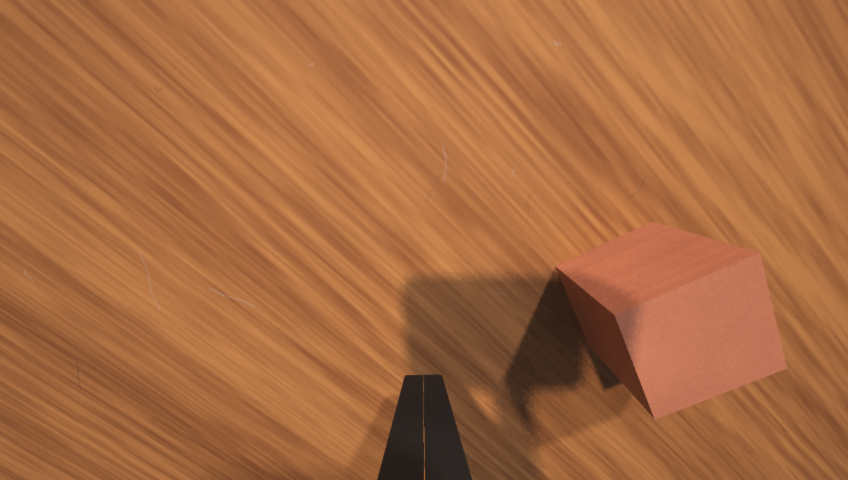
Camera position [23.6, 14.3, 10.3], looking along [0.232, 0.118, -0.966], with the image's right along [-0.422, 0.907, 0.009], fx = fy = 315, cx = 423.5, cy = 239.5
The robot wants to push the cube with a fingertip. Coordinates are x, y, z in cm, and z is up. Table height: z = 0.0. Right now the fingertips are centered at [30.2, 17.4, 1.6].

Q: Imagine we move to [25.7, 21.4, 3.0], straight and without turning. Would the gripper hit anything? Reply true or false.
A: true
